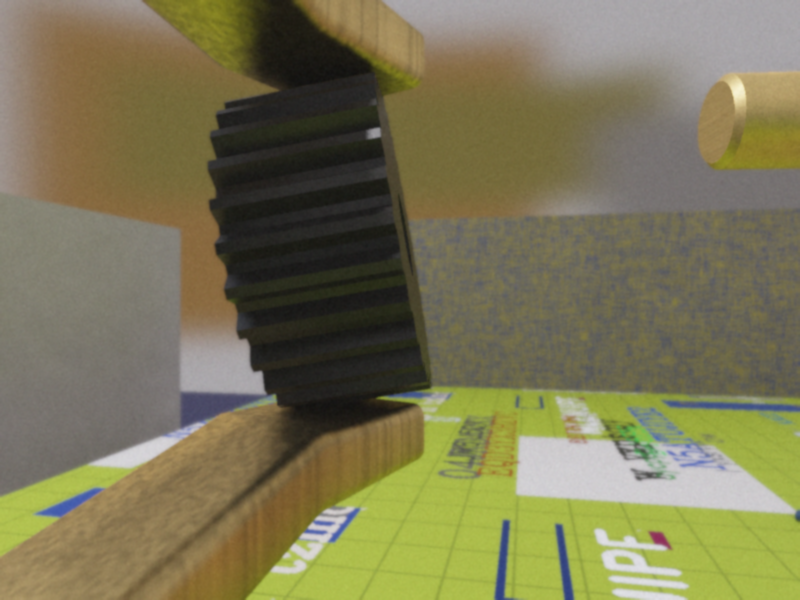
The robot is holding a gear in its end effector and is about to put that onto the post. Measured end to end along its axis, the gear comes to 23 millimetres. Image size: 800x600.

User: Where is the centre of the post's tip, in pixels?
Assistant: [715, 122]
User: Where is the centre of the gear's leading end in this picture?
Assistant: [405, 234]
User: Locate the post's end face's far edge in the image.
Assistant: [698, 126]
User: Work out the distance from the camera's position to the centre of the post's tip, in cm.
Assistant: 10.2 cm
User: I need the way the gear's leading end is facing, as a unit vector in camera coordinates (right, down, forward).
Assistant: [0.98, -0.17, -0.07]
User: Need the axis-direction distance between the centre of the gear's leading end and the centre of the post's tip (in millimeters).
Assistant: 47
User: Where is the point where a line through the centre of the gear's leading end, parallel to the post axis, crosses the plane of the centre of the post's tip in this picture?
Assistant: [693, 232]
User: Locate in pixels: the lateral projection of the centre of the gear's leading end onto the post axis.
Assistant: [402, 129]
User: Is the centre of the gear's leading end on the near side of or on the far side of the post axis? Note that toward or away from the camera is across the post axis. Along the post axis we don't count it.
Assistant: Far side
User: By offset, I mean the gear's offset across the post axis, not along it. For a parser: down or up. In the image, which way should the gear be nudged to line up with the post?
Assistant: up
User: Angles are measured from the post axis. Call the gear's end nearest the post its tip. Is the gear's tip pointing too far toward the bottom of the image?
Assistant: No
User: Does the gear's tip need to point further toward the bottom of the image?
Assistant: Yes
